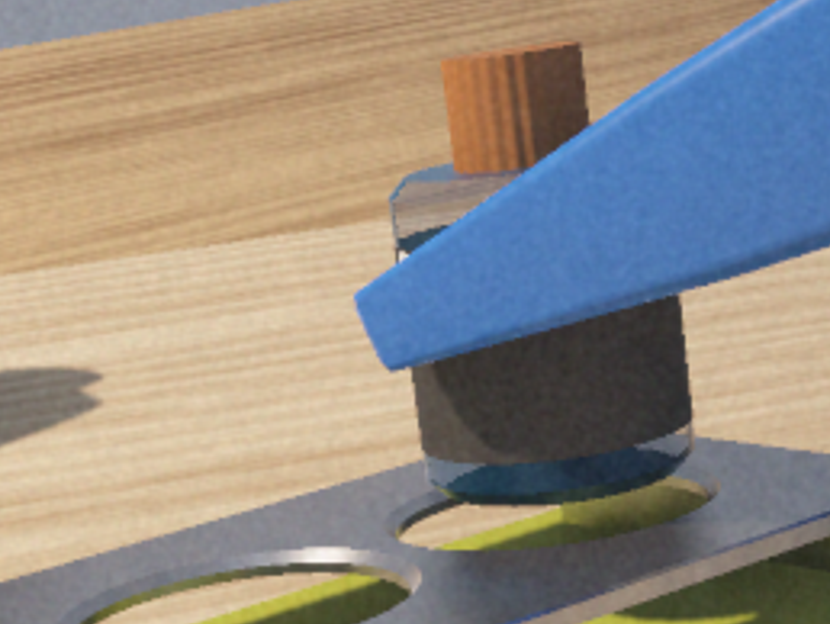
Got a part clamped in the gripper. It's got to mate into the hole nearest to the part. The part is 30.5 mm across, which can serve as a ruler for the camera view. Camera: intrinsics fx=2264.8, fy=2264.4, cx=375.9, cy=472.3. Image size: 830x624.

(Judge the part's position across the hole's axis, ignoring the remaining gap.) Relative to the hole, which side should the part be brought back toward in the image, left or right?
Left
